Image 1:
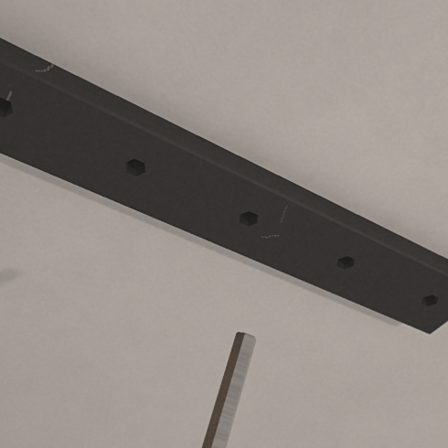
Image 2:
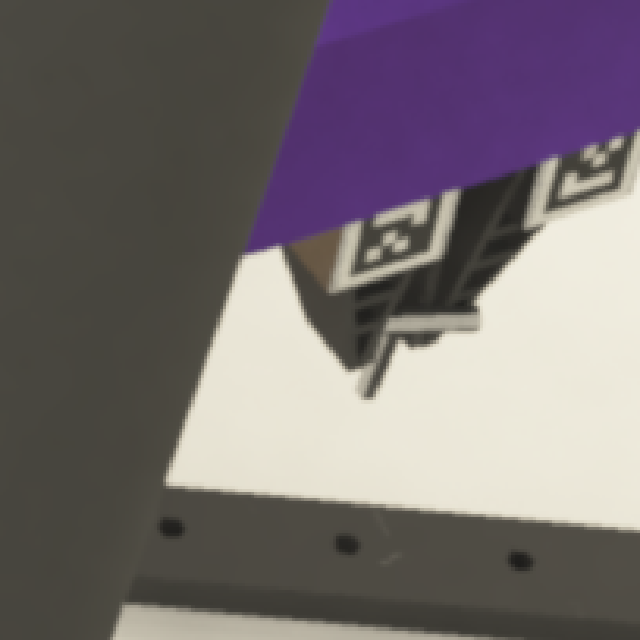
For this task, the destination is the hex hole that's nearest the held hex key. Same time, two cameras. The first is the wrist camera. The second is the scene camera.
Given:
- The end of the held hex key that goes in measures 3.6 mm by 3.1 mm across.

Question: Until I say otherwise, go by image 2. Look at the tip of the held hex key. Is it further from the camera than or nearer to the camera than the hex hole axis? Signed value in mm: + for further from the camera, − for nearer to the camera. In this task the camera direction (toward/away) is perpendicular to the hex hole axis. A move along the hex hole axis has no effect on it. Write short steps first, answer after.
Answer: Image 2: tip at (366, 389), hex hole at (346, 544)
Image 1: tip at (246, 335), hex hole at (248, 218)
Let g be the gap along the axis, d the offset away from image 2's camera, and s the offset to the right in image 2
s ≈ -2.4 mm
In image 2 it looks 21.5 mm out along the axis: 0.69 g + 0.72 d = 21.5
In image 1 it looks 18.7 mm out along the axis: 0.69 g - 0.5 d + 0.52 s = 18.7
Solving: g = 29.8 mm, d = 1.3 mm
=> 1.3
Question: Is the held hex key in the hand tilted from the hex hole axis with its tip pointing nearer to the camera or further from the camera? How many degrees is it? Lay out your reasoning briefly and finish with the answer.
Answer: If it were straight, the held hex key would be seen about 46° from end-on
It's seen about 18° from end-on
Its back end leans 46 - 18 = 28° nearer to the camera, so its tip points further from the camera
=> 28° further
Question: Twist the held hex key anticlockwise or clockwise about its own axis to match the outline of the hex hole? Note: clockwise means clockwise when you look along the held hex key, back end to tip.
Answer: clockwise
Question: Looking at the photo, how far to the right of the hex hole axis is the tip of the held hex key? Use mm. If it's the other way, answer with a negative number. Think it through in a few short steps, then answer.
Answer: Tip at (366, 389), hex hole at (346, 544)
Gap along the axis ≈ 29.9 mm
Pushed straight in, it lands at (331, 534)
Its miss has a component of 17.0 px to the left
Scale that way ≈ 7.0 px/mm
Offset = 17.0 / 7.0 = 2.4 mm
=> -2.4
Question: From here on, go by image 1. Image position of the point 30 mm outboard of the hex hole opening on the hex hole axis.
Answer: (252, 345)
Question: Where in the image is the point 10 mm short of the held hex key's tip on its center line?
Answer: (228, 398)
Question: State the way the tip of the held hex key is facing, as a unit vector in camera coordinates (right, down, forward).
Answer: [0.28, -0.84, 0.46]
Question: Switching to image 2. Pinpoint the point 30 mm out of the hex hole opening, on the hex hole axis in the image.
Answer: (382, 399)
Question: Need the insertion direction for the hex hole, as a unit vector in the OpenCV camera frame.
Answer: [-0.07, 0.72, 0.69]
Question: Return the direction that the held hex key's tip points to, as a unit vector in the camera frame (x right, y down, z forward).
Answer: [0.02, 0.32, 0.95]
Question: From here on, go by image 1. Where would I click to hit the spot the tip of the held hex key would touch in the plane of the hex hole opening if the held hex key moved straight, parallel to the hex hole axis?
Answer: (244, 209)
